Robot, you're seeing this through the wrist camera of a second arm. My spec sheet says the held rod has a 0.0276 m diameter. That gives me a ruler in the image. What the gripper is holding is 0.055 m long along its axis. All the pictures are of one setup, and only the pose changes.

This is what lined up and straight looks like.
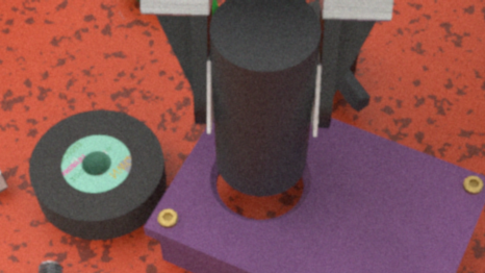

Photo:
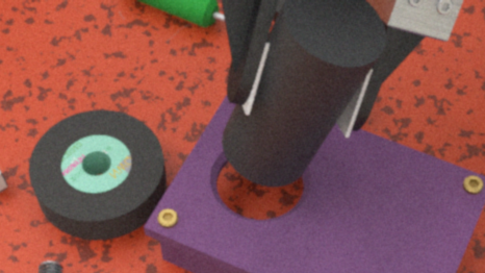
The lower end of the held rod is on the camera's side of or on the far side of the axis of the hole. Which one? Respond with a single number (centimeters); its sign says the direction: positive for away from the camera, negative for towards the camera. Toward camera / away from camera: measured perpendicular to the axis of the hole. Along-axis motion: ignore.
0.23
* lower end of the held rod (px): [265, 148]
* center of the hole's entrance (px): [260, 178]
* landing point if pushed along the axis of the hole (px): [264, 172]

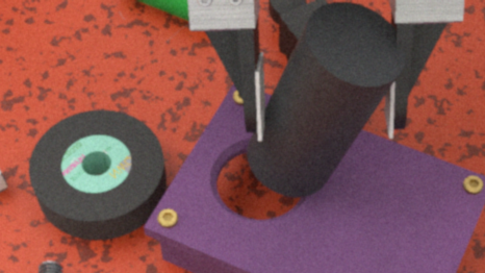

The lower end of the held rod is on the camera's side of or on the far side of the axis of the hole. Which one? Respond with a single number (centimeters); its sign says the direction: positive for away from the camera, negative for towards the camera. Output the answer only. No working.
0.48

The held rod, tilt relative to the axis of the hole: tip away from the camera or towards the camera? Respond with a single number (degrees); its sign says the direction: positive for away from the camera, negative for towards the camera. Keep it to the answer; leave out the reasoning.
0
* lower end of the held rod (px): [289, 159]
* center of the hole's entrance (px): [260, 178]
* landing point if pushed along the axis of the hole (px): [288, 167]

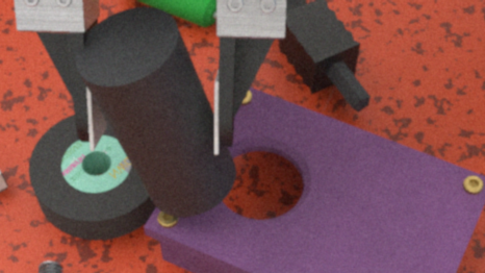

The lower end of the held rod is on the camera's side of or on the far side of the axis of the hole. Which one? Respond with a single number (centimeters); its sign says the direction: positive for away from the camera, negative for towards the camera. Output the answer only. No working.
-0.57

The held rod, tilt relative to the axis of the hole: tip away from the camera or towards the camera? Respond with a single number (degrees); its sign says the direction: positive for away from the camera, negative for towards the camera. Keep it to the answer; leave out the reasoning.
-6
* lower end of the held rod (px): [192, 179]
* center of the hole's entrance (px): [260, 178]
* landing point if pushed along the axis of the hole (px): [193, 195]

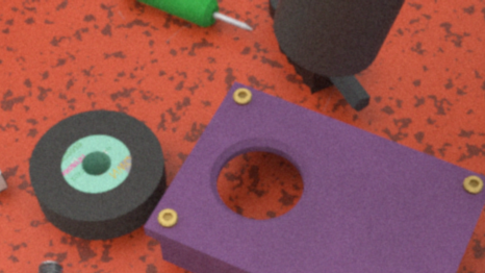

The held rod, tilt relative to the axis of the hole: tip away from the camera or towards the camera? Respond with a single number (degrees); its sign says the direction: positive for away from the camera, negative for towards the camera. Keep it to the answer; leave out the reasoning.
0
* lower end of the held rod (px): [326, 32]
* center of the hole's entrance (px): [260, 178]
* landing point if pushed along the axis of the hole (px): [309, 180]

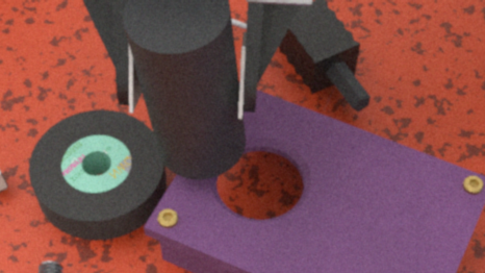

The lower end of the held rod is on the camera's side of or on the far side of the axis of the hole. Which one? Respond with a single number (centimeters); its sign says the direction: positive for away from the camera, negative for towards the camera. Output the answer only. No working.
0.81

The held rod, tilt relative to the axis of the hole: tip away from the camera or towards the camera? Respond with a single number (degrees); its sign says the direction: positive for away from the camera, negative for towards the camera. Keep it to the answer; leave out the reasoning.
0
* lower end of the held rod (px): [201, 142]
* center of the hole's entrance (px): [260, 178]
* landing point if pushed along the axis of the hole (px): [203, 158]

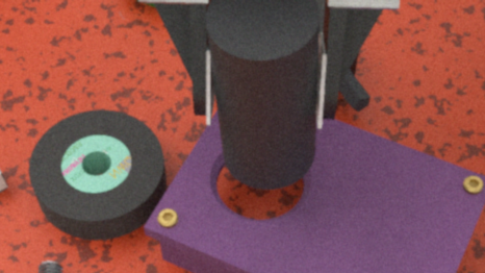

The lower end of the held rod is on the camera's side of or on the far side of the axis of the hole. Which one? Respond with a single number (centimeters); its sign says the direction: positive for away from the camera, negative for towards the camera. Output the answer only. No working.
-0.13

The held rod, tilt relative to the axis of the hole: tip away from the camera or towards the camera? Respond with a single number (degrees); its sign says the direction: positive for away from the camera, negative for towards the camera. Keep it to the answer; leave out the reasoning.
0
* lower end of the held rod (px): [269, 150]
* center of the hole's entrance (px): [260, 178]
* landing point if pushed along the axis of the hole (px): [267, 182]

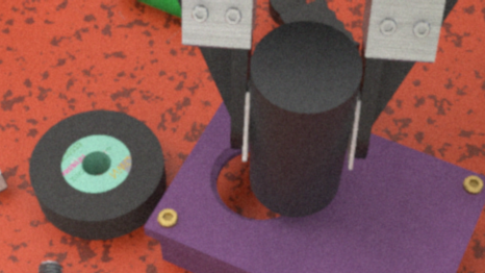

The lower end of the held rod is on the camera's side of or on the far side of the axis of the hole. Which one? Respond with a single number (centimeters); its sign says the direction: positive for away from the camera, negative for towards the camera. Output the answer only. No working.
-0.41

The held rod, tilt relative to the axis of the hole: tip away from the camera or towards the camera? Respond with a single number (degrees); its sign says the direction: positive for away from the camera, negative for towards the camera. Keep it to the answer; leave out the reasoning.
5
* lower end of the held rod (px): [294, 176]
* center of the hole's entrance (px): [260, 178]
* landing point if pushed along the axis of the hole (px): [293, 191]
